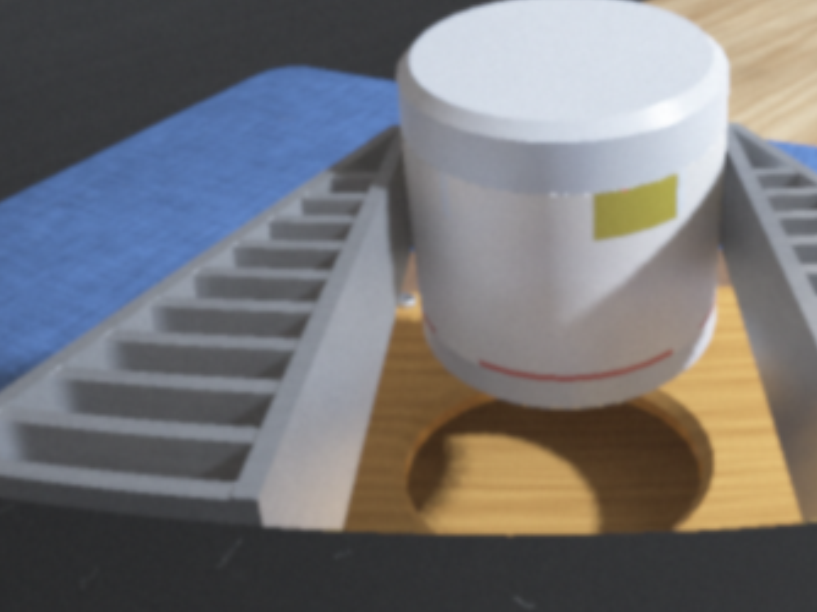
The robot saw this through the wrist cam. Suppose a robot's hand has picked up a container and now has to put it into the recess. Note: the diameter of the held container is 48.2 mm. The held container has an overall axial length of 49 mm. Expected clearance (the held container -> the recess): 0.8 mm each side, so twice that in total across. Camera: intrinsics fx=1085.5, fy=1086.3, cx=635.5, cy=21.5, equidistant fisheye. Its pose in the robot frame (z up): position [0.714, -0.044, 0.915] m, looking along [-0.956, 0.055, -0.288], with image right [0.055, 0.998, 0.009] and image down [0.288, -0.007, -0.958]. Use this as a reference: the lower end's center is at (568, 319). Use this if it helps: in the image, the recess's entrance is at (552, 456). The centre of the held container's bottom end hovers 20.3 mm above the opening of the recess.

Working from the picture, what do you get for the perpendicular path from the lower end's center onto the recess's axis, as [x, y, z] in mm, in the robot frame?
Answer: [11.2, -3.1, 0.0]
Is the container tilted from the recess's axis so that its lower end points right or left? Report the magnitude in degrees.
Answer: Right, 0.5 deg
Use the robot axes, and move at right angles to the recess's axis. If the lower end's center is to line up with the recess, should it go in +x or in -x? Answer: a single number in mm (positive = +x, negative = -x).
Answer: 11.2
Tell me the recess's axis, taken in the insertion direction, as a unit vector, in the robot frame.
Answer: [0.00, 0.00, -1.00]
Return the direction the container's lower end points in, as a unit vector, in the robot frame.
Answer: [-0.10, 0.01, -1.00]
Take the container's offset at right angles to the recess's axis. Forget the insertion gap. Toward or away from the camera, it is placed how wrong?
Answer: Too far away from the camera
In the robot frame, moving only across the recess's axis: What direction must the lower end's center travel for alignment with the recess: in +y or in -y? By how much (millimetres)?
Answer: -y, 3.1 mm
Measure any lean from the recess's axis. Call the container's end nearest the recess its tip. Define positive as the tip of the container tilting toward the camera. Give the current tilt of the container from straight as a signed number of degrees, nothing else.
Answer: -5.5
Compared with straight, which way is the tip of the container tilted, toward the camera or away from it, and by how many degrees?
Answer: Away from the camera, 5.5°
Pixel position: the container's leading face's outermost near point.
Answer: (572, 408)
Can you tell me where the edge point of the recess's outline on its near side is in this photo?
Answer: (555, 559)
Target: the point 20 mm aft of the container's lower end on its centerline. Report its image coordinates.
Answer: (565, 219)
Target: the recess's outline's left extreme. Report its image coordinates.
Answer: (404, 456)
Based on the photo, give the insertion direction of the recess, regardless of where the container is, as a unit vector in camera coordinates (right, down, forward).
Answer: [-0.01, 0.96, 0.29]
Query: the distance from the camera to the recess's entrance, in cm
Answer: 18.5 cm
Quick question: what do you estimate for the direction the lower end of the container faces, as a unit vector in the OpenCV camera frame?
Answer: [-0.01, 0.93, 0.38]
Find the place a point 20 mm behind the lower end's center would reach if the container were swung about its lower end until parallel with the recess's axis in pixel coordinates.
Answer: (566, 213)
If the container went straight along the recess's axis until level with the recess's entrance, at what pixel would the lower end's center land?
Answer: (571, 415)
